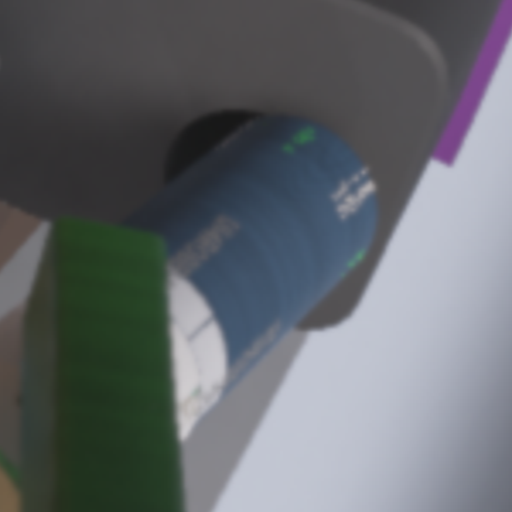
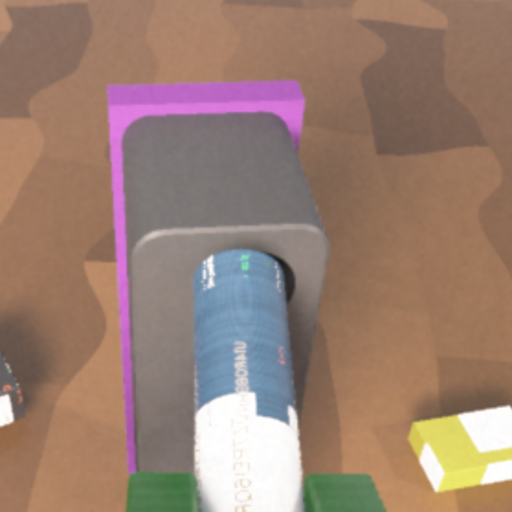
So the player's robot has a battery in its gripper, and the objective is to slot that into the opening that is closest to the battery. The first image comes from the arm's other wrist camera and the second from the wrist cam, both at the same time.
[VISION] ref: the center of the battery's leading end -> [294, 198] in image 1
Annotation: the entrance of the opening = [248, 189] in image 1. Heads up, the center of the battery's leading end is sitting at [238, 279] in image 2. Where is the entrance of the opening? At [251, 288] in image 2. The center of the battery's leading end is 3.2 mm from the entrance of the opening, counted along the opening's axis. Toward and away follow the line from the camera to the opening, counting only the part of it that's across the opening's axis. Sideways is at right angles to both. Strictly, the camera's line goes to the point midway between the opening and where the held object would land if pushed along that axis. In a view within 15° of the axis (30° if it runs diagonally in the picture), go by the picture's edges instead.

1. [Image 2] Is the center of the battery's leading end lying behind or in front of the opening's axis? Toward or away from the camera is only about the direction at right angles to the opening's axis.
in front

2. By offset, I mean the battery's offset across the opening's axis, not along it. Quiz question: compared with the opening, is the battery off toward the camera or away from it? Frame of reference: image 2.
Toward it

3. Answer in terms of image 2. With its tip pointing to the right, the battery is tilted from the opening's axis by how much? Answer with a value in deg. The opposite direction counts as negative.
7.0

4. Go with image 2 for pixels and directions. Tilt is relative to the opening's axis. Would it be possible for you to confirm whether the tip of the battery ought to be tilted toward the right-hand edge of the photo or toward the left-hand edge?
It ought to be tilted toward the left-hand edge.

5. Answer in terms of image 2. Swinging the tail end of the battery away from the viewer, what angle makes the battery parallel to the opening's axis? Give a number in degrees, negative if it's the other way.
-8.3

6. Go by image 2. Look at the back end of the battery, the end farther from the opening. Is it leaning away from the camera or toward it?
Away
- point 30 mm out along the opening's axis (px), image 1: [148, 353]
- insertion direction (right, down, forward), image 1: [0.39, -0.59, 0.70]
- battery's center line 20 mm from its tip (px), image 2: [242, 358]
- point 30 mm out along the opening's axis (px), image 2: [274, 390]
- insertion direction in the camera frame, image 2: [-0.10, -0.73, 0.68]
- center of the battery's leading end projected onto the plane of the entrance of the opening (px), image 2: [235, 269]
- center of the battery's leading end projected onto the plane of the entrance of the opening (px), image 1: [303, 182]
